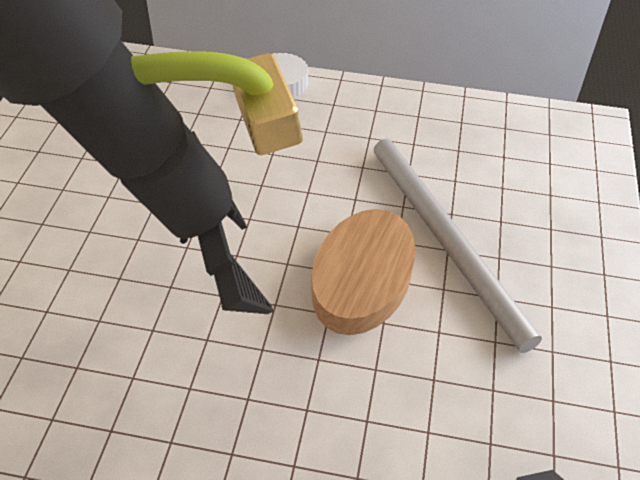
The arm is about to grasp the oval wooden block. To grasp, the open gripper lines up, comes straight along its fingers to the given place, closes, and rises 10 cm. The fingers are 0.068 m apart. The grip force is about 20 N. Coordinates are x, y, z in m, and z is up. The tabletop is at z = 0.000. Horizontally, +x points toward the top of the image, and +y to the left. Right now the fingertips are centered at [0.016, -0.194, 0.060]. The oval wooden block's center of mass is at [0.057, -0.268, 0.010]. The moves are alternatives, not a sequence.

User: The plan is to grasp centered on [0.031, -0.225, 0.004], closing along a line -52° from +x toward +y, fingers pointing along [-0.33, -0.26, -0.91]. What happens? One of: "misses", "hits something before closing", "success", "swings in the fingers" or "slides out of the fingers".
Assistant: hits something before closing

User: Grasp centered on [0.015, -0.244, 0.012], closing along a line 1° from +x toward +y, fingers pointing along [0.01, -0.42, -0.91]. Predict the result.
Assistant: A finger hits the oval wooden block on the way in.

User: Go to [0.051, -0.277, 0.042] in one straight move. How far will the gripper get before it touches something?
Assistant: All the way
